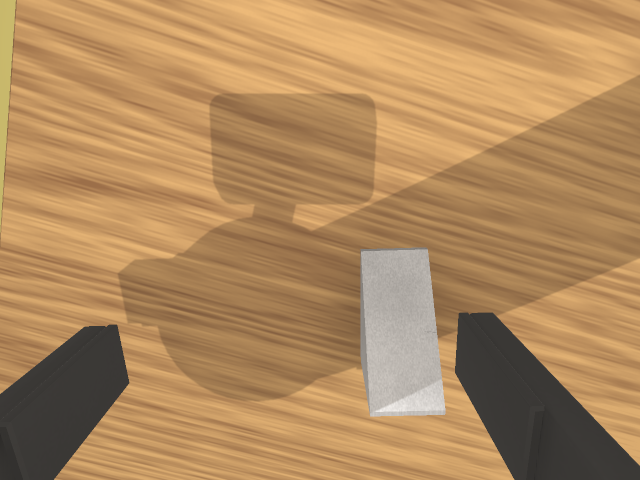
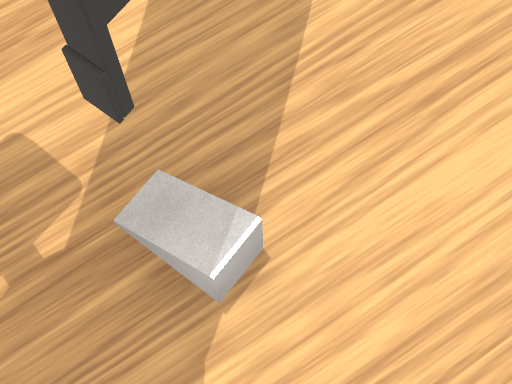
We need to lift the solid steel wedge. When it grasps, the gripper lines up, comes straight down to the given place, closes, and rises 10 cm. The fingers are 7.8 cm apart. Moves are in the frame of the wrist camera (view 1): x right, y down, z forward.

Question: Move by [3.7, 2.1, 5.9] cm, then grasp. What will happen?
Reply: It's held firmly, and lifts cleanly.

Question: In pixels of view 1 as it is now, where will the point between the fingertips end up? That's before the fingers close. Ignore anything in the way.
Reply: [395, 357]
